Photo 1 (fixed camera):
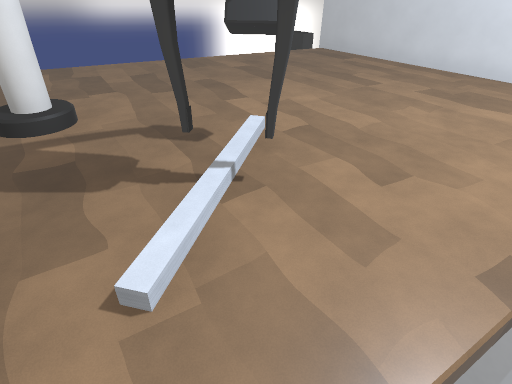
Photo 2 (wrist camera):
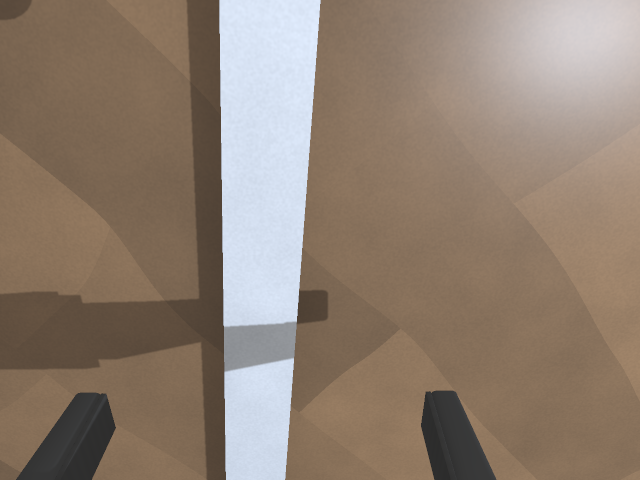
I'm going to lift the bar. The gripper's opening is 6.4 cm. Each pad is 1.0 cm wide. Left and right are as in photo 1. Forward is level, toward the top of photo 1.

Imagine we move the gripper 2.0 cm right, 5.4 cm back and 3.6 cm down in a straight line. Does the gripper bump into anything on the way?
Yes.
